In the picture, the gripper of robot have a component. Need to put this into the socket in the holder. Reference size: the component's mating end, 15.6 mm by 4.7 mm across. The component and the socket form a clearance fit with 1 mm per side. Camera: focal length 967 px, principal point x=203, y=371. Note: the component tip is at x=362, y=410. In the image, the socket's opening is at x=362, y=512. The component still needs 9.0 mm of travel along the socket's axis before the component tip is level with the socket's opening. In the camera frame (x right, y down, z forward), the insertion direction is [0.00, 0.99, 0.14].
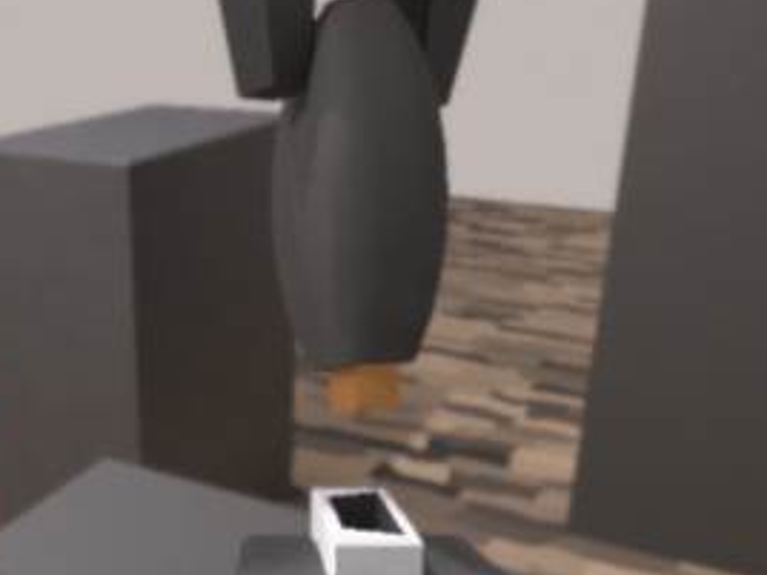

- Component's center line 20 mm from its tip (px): x=353, y=254
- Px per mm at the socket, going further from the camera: 2.5
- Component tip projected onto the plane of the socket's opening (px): x=361, y=479
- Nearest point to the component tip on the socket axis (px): x=364, y=434
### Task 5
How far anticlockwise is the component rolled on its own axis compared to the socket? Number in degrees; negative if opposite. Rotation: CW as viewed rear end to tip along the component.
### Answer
7.7
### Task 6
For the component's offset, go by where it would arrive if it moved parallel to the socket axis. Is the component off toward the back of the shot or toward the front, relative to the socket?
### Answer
Toward the back
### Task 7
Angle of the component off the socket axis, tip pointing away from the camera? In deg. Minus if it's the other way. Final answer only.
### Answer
-10.0
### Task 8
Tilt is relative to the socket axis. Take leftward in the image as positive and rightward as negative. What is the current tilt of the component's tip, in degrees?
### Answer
-4.6°
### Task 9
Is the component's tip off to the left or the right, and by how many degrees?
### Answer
The right, 4.6°
